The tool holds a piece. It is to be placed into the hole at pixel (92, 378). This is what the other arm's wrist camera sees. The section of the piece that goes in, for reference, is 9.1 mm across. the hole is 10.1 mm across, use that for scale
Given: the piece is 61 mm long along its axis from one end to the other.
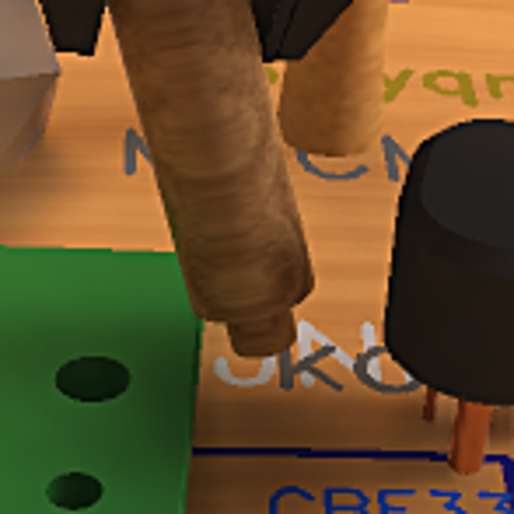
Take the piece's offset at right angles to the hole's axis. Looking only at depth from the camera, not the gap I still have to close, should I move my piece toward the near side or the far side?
Toward the near side.
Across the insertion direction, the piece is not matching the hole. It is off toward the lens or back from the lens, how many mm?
Back from the lens, 6.1 mm.
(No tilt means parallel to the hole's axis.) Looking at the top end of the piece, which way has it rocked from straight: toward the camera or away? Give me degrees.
Away from the camera, 9°
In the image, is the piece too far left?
No
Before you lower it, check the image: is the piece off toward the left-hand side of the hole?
No
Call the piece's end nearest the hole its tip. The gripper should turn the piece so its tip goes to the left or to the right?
So the tip goes to the left.
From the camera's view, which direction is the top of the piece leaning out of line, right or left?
Left
